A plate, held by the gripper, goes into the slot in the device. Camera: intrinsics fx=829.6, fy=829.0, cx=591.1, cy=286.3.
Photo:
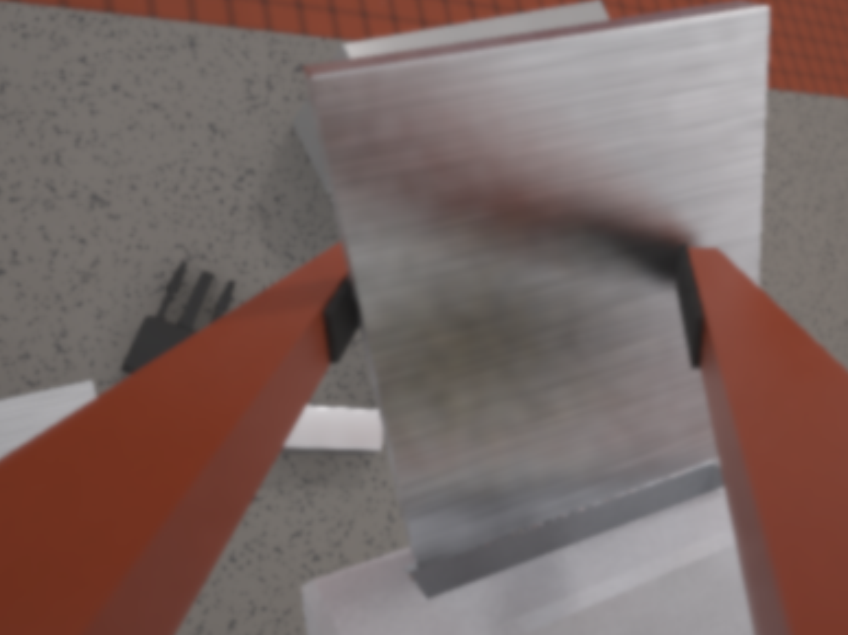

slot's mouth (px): [588, 519]
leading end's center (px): [589, 490]
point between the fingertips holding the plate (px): [529, 263]
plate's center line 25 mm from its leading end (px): [576, 333]
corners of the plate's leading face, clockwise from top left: [407, 540], [730, 425], [752, 445], [418, 570]
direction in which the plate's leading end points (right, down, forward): [0.06, 0.88, 0.47]
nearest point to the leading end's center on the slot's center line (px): [588, 490]
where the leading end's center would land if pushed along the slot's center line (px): [589, 519]

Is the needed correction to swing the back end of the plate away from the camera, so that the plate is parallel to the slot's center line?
yes

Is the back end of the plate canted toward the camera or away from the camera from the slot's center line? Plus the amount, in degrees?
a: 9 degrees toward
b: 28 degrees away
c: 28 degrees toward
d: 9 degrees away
a

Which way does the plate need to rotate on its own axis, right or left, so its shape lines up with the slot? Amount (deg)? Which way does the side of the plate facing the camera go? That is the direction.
7 degrees right

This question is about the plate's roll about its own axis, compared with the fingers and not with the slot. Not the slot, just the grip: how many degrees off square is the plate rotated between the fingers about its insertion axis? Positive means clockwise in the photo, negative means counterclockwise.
-26°

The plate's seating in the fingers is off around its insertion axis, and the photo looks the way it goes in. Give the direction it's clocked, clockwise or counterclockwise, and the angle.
counterclockwise, 26°

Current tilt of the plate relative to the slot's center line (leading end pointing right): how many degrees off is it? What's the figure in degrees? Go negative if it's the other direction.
4
